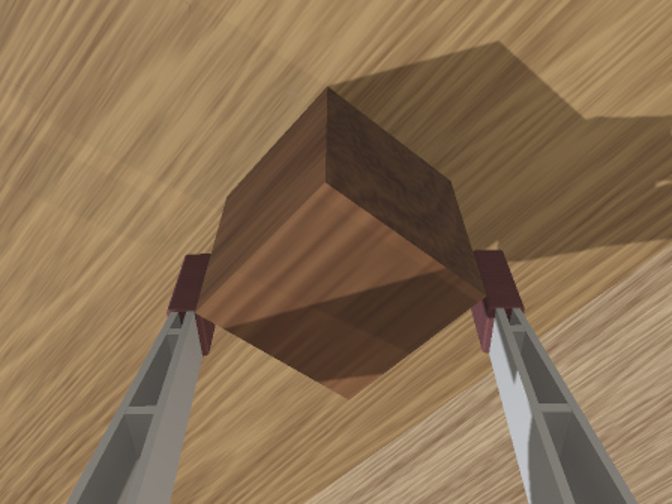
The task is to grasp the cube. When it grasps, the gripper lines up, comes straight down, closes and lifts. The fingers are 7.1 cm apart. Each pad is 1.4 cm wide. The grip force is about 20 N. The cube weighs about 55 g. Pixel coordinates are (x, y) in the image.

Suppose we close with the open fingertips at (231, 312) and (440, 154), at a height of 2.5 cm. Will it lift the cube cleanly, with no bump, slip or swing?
Yes.
